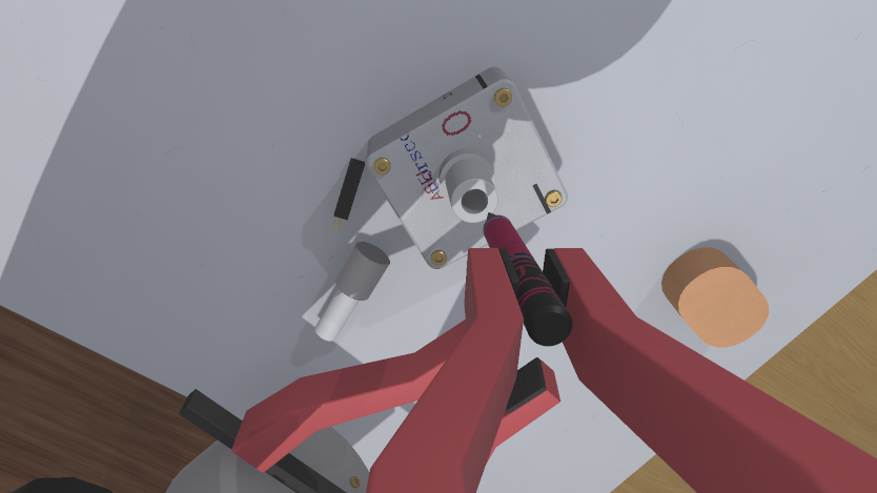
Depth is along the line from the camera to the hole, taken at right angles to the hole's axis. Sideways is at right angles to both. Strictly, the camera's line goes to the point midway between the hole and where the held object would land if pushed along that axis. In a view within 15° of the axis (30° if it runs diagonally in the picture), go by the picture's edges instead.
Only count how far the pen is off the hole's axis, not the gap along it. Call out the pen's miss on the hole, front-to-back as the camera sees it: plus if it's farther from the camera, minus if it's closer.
+1.3 mm

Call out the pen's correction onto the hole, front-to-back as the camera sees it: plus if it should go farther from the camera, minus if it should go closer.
-1.3 mm

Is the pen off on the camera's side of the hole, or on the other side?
the other side

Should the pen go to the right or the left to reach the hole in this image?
The left

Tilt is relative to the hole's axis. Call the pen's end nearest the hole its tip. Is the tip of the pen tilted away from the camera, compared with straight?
Yes

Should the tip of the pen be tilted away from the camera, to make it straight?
No
